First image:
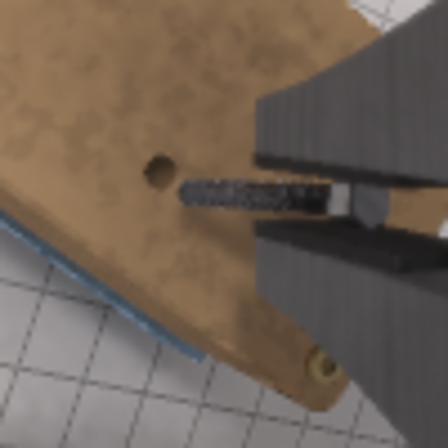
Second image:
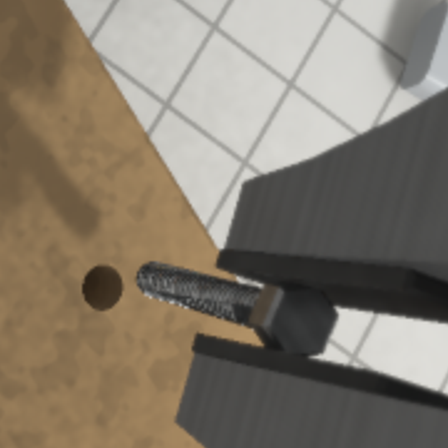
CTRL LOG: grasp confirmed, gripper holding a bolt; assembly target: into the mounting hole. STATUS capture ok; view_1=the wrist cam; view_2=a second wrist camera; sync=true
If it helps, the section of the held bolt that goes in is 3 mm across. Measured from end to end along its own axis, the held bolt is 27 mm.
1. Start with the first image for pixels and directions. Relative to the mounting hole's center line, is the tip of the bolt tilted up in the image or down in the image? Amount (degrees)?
6° down
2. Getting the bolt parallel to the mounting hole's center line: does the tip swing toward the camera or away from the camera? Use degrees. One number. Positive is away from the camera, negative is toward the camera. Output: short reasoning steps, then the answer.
Tip at (187, 192)
20 mm back along its center line: (316, 198)
If it were straight, that would be at (287, 215)
The difference has a component of 27.5 px away from the camera
At about 9.72 px/mm, that's 27.5 / 9.72 = 2.8 mm
Its back end leans asin(2.8 / 20) = 8° that way, so its tip points toward the camera
Answer: 8
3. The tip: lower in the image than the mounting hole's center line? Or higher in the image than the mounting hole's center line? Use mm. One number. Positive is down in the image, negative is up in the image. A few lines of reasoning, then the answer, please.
Tip at (187, 192), mounting hole at (160, 172)
Gap along the axis ≈ 7.3 mm
Pushed straight in, it lands at (159, 185)
Its miss has a component of 13.2 px down in the image
Scale that way ≈ 8.75 px/mm
Offset = 13.2 / 8.75 = 1.5 mm
Answer: 1.5
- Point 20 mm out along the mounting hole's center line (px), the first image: (247, 190)
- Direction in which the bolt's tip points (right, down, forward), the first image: [-0.46, 0.06, 0.89]
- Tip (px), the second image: (151, 278)
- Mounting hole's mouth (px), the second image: (102, 287)
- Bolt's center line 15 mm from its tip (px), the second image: (226, 299)
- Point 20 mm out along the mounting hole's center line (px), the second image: (233, 312)
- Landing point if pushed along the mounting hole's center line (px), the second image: (108, 271)
